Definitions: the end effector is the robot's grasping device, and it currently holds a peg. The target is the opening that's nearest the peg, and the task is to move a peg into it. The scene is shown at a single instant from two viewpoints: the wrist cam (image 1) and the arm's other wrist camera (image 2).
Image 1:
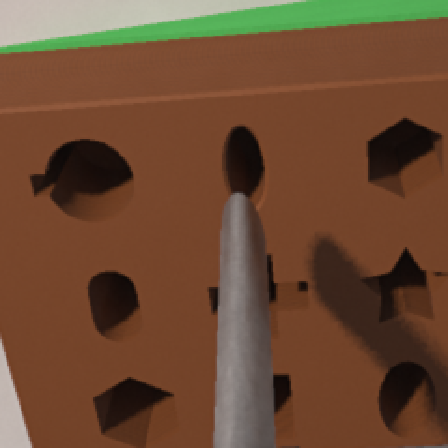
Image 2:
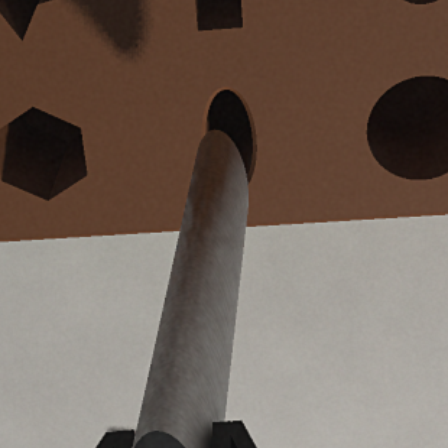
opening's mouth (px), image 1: (245, 170)
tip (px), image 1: (244, 238)
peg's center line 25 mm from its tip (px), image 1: (244, 285)
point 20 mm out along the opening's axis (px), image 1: (242, 200)
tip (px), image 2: (222, 185)
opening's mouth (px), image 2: (229, 142)
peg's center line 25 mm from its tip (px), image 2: (213, 238)
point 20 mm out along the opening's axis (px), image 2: (228, 175)
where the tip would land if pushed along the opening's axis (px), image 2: (224, 126)
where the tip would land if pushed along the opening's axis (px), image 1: (249, 183)

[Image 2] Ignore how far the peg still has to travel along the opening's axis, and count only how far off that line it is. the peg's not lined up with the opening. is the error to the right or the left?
to the left

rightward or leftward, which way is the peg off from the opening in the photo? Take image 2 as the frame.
leftward

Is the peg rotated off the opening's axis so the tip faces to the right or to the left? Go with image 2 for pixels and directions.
right

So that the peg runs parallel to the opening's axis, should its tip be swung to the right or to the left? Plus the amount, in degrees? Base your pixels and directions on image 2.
3° left

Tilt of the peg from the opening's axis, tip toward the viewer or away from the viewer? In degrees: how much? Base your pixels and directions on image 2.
1° toward

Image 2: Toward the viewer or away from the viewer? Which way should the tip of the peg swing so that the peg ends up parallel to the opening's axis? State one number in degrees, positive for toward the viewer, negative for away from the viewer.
-1

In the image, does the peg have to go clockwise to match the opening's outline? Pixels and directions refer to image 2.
Yes.

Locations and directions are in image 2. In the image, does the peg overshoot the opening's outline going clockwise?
No.

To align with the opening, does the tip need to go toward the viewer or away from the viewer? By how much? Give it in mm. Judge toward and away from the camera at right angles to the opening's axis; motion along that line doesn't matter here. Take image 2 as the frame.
4.0 mm away

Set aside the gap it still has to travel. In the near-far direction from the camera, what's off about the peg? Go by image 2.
It's too near the camera.
